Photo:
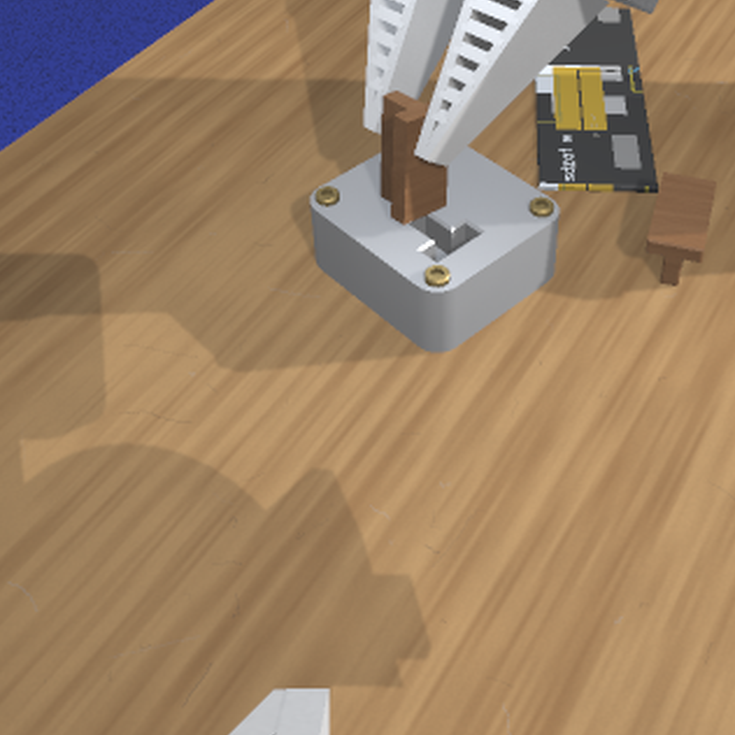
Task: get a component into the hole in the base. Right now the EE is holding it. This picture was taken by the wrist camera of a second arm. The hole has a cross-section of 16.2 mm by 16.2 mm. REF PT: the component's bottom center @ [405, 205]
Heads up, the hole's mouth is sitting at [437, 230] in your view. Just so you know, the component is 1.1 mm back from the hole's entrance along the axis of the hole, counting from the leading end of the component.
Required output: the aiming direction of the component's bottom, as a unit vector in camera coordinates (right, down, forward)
[-0.05, 0.87, 0.50]
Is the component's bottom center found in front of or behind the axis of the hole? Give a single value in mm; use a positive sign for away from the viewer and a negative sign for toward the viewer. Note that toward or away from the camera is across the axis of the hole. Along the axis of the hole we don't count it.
9.3
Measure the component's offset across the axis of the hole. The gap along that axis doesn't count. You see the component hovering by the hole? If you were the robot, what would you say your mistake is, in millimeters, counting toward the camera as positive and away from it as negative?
-9.3 mm
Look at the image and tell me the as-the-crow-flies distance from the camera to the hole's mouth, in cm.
31.0 cm
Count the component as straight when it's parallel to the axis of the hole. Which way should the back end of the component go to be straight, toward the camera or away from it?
Toward the camera, by 10°.
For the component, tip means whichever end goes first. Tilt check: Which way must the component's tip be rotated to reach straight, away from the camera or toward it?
The tip must be rotated 10° away from the camera.
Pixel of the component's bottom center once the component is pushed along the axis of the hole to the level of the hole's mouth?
[405, 208]
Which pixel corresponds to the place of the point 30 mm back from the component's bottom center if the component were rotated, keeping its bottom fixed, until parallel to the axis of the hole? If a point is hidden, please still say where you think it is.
[403, 116]
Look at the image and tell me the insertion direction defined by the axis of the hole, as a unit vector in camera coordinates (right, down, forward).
[0.01, 0.77, 0.64]
